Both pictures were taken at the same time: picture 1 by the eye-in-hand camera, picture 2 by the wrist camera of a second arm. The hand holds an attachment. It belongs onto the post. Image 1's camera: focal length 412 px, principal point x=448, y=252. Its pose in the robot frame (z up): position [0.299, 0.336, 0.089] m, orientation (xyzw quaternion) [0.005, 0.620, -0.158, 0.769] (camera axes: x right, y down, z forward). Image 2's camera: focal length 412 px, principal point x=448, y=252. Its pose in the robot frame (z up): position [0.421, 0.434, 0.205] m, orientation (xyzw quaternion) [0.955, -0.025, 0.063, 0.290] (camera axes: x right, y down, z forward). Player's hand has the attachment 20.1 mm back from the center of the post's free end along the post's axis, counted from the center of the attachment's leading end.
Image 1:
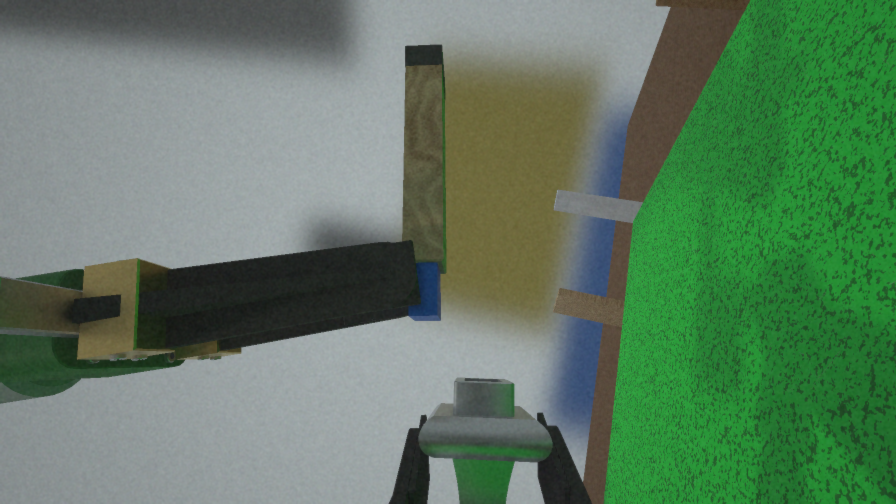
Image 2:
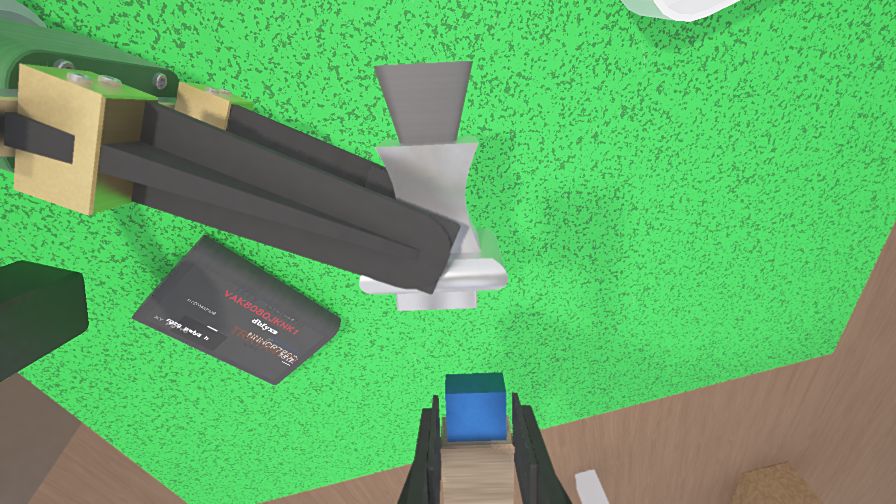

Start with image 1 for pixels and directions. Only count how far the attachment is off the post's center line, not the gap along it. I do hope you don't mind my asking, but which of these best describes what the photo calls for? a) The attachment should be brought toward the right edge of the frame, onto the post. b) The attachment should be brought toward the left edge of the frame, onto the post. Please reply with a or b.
b
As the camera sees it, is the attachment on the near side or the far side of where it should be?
the near side
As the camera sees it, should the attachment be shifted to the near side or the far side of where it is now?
the far side
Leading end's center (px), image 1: x=482, y=379
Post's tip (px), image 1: x=425, y=318
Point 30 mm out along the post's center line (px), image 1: x=425, y=410
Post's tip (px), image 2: x=474, y=382
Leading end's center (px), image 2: x=437, y=297
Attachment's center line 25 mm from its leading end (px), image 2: x=433, y=225
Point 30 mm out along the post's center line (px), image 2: x=472, y=292
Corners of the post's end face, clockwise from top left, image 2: x=445, y=374, x=502, y=372, x=506, y=392, x=444, y=394
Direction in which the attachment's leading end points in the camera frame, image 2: [0.05, 0.93, 0.37]
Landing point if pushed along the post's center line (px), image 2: x=440, y=349
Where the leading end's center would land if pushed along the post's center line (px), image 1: x=480, y=314
